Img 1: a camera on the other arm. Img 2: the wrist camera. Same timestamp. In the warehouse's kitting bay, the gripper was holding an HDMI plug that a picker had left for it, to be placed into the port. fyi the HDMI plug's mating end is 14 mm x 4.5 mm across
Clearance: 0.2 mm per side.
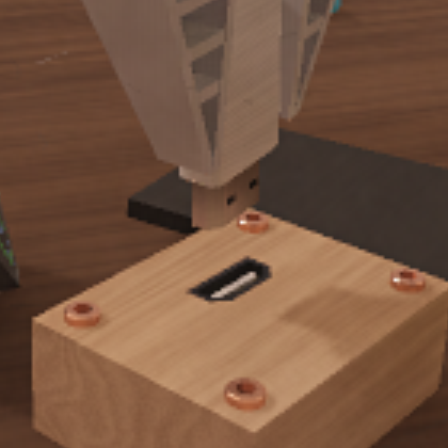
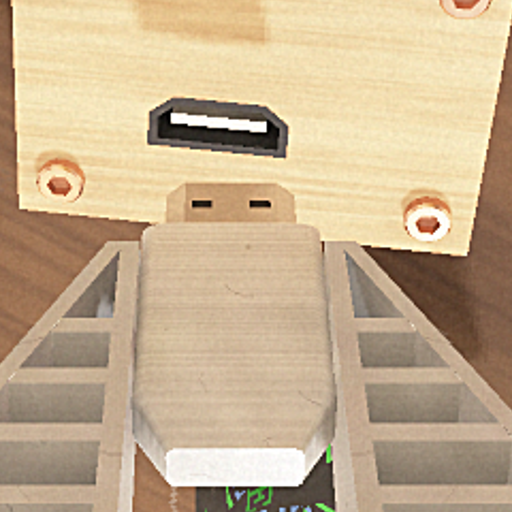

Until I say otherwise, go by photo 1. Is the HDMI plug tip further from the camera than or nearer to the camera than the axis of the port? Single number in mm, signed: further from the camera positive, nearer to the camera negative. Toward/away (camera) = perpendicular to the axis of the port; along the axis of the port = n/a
-2.4
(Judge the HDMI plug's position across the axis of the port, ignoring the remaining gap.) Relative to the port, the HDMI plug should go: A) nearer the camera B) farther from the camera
B
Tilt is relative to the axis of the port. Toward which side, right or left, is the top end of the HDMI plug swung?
left
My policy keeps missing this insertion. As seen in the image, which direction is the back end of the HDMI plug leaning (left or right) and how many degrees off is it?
Left, 3.1 degrees
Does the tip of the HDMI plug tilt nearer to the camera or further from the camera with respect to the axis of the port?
Further
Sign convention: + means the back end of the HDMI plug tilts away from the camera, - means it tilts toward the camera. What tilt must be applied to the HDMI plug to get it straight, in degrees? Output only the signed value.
+5.4
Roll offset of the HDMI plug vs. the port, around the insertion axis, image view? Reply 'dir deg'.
ccw 2.8
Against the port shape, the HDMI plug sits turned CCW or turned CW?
CCW
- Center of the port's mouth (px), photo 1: [234, 281]
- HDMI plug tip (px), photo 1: [230, 211]
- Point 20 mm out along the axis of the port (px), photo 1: [241, 169]
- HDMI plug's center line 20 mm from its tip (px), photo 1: [230, 96]
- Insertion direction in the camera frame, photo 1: [-0.01, 0.92, 0.39]
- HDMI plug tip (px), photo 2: [230, 197]
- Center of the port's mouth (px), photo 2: [218, 126]
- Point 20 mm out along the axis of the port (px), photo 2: [198, 231]
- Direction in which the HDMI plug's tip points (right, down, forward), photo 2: [0.00, -0.56, 0.83]
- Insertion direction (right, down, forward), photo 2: [0.11, -0.56, 0.82]
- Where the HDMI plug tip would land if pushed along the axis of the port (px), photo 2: [242, 127]
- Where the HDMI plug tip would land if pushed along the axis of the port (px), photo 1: [225, 287]
